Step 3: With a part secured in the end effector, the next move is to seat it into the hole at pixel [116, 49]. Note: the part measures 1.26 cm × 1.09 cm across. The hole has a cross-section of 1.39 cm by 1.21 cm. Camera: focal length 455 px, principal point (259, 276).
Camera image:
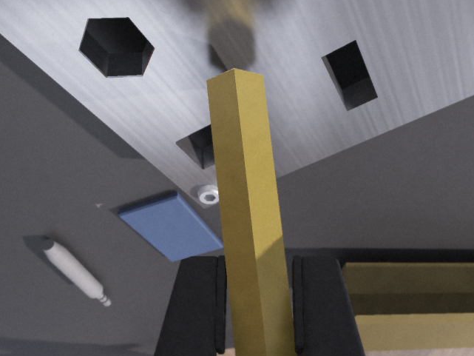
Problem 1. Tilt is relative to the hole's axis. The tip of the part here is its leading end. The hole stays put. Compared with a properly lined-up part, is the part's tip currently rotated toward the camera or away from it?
The tip is rotated 20° toward the camera.
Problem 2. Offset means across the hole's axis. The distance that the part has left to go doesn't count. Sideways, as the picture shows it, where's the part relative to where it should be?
Too far right
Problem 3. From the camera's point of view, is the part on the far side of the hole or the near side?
The far side
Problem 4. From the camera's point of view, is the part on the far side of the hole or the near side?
The far side
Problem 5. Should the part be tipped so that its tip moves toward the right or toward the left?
Its tip should move toward the right.
